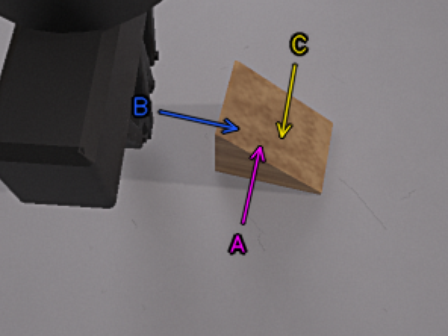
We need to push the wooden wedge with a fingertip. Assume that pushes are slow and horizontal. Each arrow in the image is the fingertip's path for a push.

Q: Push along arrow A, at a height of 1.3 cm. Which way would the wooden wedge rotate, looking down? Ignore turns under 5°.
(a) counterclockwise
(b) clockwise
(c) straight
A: c

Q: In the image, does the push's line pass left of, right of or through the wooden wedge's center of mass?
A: Through it

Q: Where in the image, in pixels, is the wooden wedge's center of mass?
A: (262, 132)
